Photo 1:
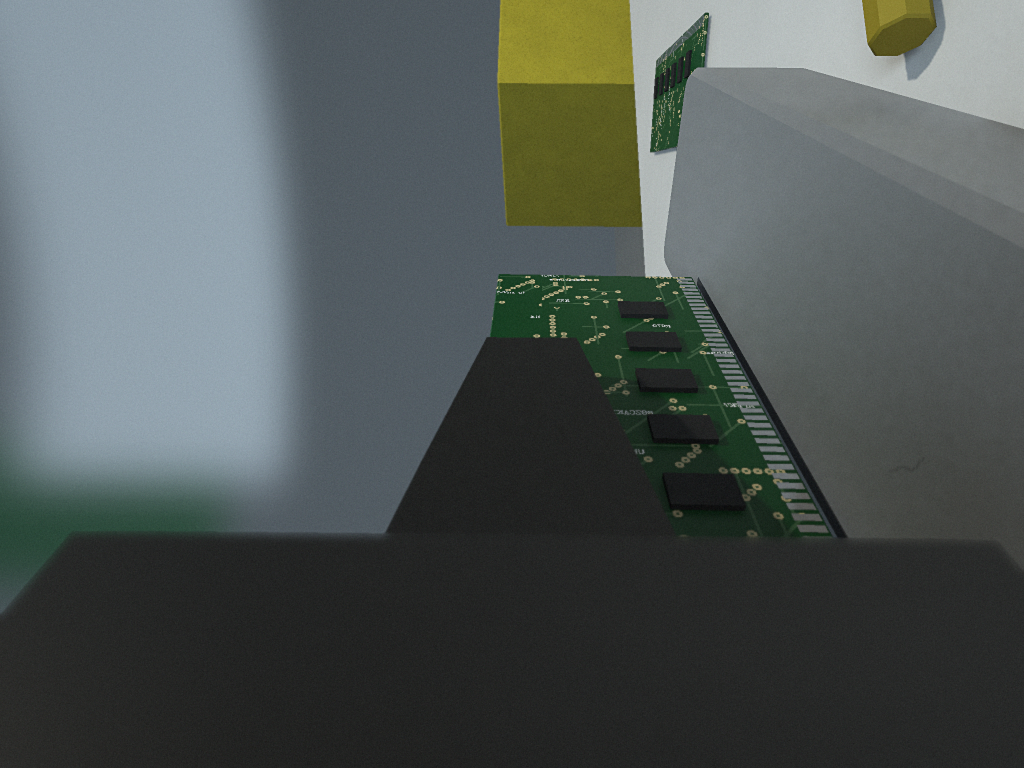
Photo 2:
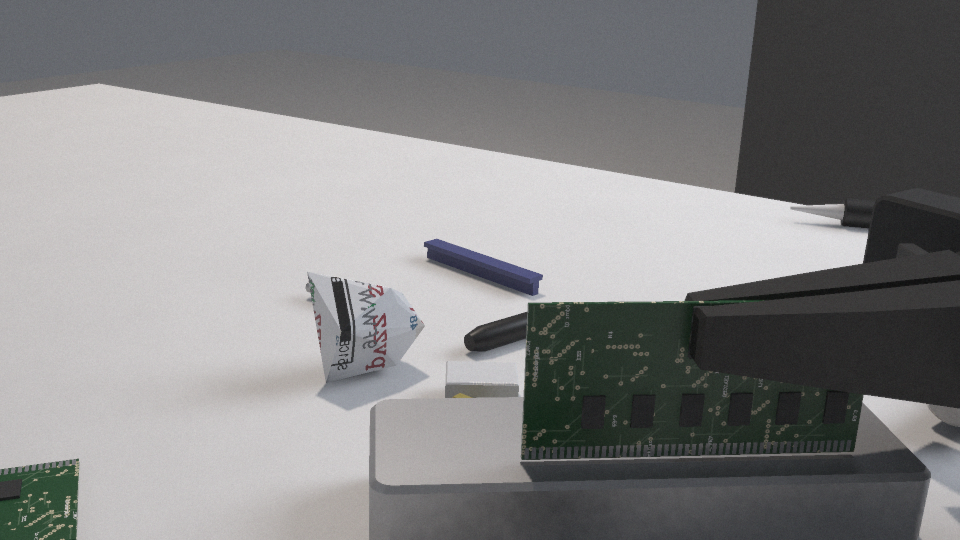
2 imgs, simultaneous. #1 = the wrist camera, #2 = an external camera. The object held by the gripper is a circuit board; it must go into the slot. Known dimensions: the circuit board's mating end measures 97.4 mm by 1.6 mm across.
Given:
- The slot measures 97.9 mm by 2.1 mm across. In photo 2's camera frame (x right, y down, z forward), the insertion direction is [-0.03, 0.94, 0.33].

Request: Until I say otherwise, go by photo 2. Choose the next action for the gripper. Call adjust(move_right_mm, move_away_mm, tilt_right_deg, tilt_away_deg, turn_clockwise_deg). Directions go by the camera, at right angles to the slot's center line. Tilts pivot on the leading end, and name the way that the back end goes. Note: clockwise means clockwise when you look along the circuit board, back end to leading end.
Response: adjust(0.1, -0.1, 0, 0, 0)
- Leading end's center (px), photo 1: [752, 392]
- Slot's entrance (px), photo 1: [760, 392]
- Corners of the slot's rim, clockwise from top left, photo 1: [700, 280], [899, 626], [893, 638], [698, 287]
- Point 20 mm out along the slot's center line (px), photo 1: [645, 391]
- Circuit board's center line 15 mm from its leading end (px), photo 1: [665, 390]
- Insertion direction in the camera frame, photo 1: [1.00, 0.01, -0.01]
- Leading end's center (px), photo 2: [689, 454]
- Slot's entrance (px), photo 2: [689, 459]
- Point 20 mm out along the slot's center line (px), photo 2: [696, 397]
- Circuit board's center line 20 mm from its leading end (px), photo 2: [696, 391]
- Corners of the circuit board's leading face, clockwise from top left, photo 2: [529, 457], [843, 449], [845, 452], [530, 460]
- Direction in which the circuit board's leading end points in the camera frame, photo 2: [-0.03, 0.94, 0.33]
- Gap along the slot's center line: 1.5 mm
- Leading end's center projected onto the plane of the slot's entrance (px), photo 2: [689, 459]
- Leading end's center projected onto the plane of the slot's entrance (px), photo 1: [760, 392]
